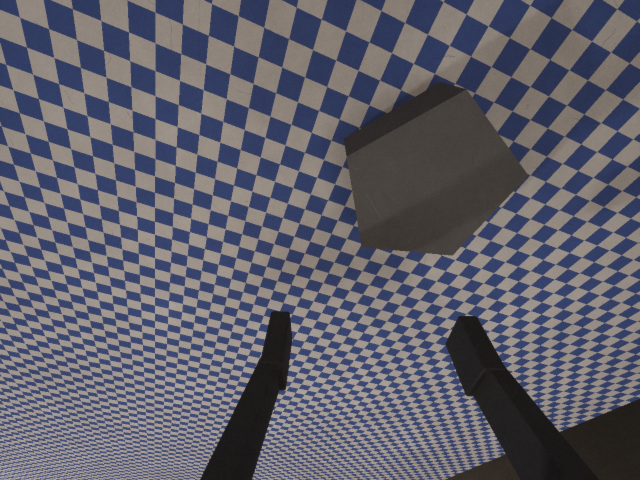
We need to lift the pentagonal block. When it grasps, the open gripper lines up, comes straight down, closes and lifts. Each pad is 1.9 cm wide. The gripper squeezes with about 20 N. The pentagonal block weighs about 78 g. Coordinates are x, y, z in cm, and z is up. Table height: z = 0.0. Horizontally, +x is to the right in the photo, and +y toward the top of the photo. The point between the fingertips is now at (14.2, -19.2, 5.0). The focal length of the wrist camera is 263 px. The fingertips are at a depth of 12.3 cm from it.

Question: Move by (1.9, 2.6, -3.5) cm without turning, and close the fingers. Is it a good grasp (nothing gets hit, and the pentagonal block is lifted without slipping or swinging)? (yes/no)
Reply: yes

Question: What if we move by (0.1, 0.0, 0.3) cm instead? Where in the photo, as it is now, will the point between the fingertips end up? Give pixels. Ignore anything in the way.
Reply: (373, 333)

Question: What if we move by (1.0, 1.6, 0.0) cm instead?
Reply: (397, 305)

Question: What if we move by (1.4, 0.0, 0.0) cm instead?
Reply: (401, 329)

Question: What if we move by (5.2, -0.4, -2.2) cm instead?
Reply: (461, 301)
